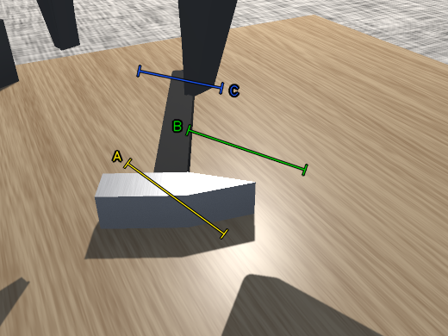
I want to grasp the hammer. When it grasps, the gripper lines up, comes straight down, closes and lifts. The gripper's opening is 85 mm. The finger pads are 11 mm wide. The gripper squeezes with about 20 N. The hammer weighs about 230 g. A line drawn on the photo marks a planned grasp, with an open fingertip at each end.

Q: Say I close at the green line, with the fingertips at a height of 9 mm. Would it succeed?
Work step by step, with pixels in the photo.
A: Open fingertips: (188, 130) and (304, 169)
Way in: a finger hits the hammer at (191, 118).
Answer: No
